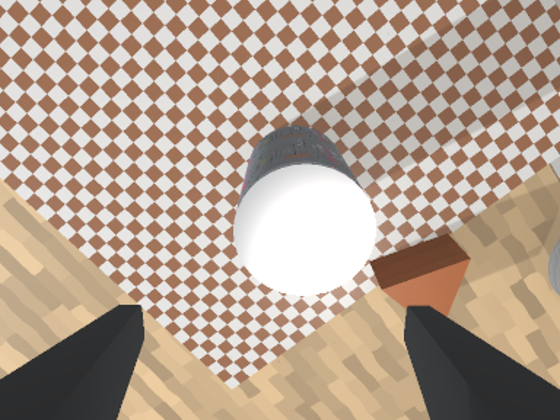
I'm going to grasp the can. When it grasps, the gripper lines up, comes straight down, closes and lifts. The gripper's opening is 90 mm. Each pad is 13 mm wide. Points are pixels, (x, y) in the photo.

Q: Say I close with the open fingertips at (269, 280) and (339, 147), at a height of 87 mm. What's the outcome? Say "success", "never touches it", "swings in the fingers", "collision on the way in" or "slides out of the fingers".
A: success
